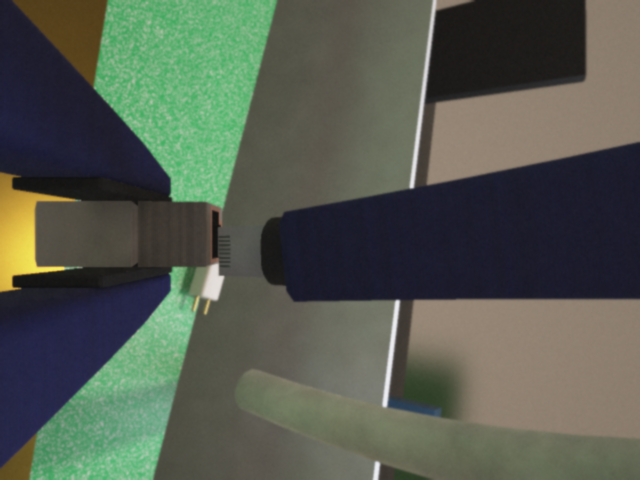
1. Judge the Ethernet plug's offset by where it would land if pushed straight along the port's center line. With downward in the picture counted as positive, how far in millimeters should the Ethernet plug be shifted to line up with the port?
-4 mm
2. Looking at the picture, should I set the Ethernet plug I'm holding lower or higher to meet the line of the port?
higher
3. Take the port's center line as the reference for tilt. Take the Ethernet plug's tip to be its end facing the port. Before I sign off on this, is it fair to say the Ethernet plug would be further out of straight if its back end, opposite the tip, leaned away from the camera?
No
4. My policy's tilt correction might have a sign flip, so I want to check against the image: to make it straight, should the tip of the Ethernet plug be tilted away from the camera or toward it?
The tip should be tilted toward the camera.
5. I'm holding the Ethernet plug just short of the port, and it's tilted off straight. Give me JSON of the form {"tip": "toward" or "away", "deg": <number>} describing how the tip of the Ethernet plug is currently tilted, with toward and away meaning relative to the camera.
{"tip": "away", "deg": 29}
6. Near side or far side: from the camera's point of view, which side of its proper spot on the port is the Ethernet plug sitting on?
Near side
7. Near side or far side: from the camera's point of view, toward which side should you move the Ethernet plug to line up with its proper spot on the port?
Far side
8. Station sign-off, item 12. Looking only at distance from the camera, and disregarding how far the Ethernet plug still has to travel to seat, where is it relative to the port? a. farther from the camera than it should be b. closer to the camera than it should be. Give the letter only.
b
